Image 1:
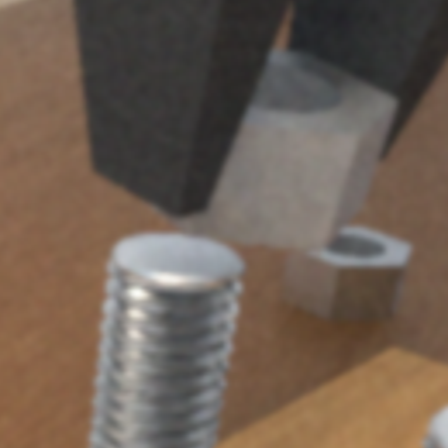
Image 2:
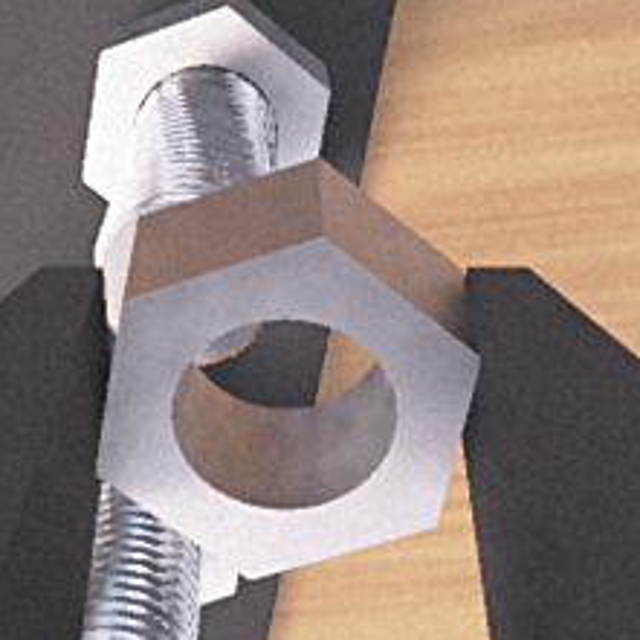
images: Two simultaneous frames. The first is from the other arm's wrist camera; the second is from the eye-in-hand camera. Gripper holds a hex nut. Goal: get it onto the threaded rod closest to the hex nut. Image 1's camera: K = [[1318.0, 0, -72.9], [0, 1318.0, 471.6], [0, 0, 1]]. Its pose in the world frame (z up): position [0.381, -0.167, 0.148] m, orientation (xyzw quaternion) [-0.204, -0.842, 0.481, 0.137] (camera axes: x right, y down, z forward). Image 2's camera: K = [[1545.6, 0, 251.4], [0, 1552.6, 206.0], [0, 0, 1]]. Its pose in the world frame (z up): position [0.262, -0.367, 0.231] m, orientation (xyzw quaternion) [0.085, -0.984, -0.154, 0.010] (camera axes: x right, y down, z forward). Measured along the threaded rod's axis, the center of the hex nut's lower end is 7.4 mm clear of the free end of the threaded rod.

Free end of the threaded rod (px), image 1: x=177, y=255
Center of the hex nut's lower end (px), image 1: x=238, y=196
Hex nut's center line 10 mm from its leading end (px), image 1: x=255, y=132
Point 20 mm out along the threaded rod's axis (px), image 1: x=195, y=119
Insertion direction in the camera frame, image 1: [-0.03, 0.87, 0.50]
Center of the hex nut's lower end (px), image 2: x=284, y=322
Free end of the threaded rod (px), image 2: x=185, y=283
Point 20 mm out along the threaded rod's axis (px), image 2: x=175, y=359
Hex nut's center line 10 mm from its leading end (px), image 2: x=284, y=376
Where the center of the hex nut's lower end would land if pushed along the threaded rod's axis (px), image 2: x=283, y=295
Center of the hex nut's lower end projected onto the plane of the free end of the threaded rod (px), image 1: x=230, y=244
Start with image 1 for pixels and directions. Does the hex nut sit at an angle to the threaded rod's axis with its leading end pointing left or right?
Left
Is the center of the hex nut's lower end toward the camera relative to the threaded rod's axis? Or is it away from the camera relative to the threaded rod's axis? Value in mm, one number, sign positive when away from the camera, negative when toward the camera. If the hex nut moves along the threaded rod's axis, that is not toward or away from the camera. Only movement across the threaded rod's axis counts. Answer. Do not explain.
7
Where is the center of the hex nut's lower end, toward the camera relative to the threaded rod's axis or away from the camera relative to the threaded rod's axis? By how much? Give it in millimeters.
7 mm away
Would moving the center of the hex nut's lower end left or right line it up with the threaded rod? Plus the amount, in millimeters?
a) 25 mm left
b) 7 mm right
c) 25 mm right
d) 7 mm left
d
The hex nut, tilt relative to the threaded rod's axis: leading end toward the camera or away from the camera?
Away
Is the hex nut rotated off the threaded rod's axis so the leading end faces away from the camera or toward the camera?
Away
